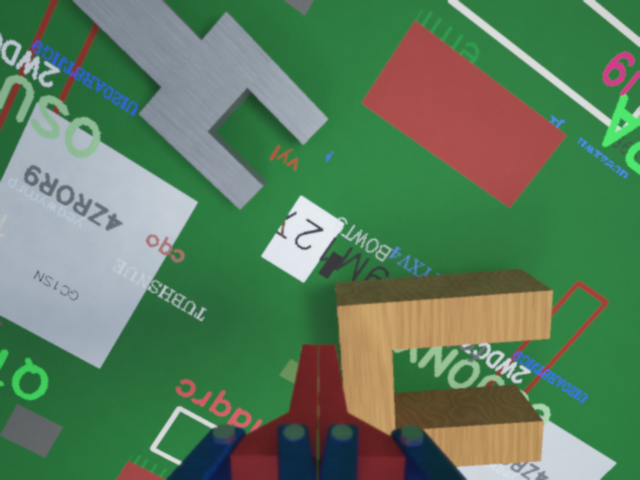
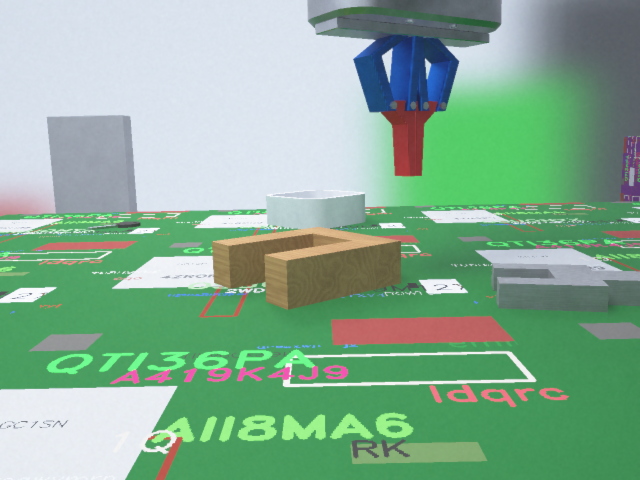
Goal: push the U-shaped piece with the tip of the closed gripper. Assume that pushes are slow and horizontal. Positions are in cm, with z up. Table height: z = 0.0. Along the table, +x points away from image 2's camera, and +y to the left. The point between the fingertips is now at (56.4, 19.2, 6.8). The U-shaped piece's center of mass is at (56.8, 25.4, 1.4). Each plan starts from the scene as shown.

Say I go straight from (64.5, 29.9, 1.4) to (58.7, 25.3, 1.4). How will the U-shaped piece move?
It slides, and turns clockwise by about 10° (seen from above).

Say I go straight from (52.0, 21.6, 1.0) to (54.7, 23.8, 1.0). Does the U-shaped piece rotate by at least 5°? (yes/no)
no

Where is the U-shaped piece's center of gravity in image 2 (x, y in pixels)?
(313, 260)
